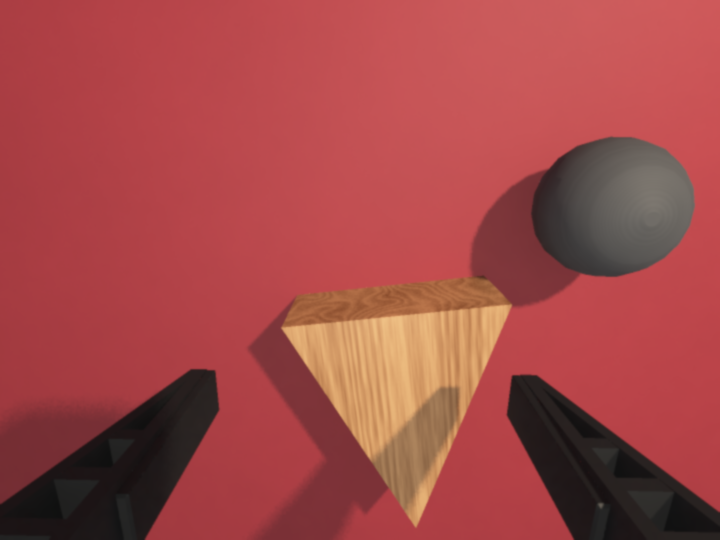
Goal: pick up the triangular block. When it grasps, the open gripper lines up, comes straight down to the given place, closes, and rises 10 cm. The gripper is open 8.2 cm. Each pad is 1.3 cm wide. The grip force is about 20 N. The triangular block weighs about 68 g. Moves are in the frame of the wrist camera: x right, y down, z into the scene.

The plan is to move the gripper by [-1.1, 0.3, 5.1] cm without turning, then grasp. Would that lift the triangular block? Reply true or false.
false

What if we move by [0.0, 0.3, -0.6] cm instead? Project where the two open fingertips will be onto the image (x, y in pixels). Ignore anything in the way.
[210, 408] and [516, 414]

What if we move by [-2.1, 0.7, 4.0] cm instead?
[200, 375] and [414, 379]

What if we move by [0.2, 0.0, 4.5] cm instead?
[262, 355] and [470, 359]

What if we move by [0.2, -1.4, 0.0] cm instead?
[223, 338] and [513, 343]

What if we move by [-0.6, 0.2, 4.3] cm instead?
[240, 361] and [450, 365]

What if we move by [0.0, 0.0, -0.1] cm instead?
[216, 391] and [510, 396]
